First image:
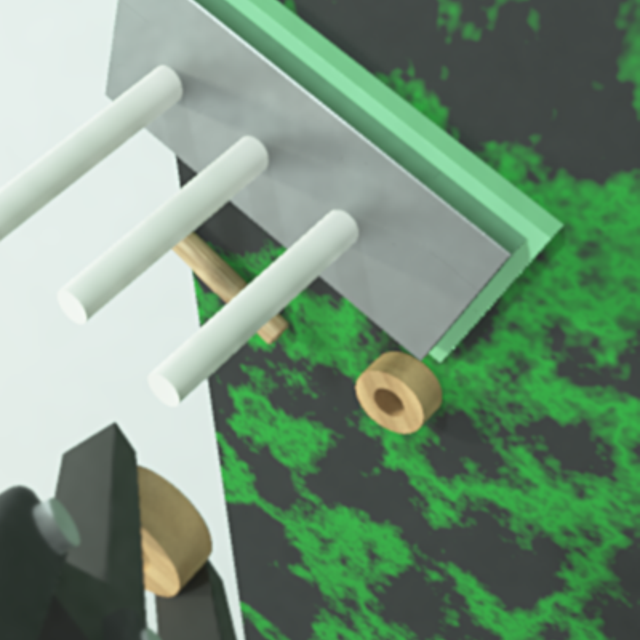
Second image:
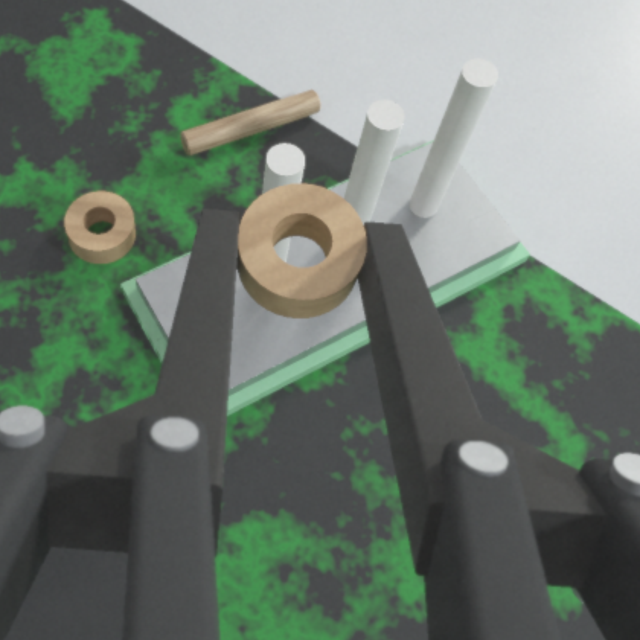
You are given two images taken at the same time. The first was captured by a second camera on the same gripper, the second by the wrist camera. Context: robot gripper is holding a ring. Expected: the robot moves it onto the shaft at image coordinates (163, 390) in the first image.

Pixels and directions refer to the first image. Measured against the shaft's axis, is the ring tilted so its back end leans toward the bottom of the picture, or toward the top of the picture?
down
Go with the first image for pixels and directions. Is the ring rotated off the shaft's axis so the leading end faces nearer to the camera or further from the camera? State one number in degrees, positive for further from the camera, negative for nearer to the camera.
3
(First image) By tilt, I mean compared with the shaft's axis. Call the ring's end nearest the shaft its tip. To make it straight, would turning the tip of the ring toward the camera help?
Yes
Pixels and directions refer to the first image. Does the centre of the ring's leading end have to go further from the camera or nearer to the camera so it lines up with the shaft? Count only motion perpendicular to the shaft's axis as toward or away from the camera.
further
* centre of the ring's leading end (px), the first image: (162, 511)
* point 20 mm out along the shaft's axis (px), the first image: (95, 451)
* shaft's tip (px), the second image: (285, 159)
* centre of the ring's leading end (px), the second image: (297, 262)
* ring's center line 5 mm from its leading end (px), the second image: (300, 249)
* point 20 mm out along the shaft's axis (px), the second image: (294, 102)
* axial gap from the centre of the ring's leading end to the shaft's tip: 34.4 mm
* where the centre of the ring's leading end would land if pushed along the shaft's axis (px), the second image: (280, 344)
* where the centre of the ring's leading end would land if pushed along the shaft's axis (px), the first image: (304, 374)
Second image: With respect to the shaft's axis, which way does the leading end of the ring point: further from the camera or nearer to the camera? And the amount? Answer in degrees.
further, 4 deg
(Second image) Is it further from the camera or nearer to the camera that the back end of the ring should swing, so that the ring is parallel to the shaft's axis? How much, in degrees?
further, 4 deg
